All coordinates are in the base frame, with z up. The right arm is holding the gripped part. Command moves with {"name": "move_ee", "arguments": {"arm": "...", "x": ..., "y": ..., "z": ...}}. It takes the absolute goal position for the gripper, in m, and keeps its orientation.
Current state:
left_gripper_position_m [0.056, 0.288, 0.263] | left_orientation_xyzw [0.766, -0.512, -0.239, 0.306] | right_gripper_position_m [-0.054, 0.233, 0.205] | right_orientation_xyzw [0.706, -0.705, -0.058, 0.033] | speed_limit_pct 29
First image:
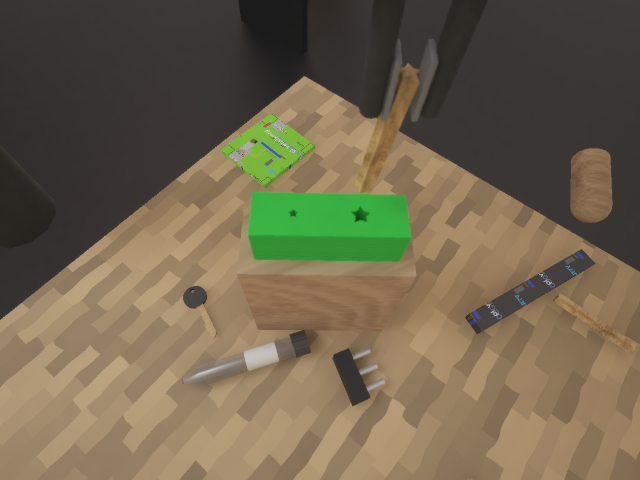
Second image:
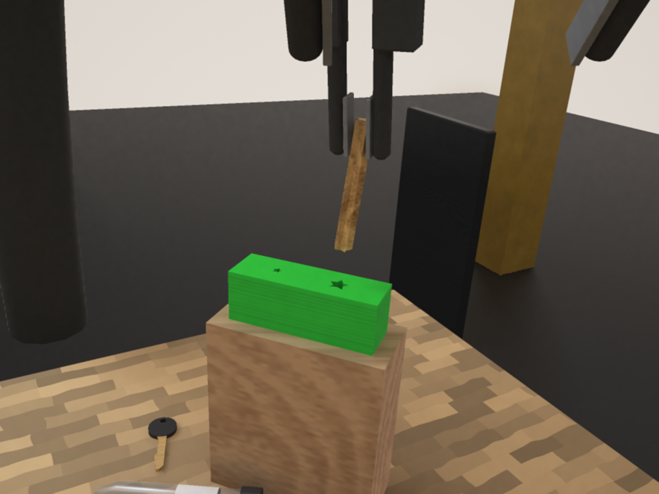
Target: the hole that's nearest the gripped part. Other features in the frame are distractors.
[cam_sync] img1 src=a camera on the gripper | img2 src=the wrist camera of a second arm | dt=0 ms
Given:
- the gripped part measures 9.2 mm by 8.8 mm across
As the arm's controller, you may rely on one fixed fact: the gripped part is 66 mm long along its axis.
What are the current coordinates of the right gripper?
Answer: [-0.054, 0.233, 0.205]
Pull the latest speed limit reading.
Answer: 29%
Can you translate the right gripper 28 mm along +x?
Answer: {"name": "move_ee", "arguments": {"arm": "right", "x": -0.026, "y": 0.233, "z": 0.205}}
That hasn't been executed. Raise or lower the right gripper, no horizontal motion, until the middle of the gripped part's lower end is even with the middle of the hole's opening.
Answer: {"name": "move_ee", "arguments": {"arm": "right", "x": -0.054, "y": 0.233, "z": 0.187}}
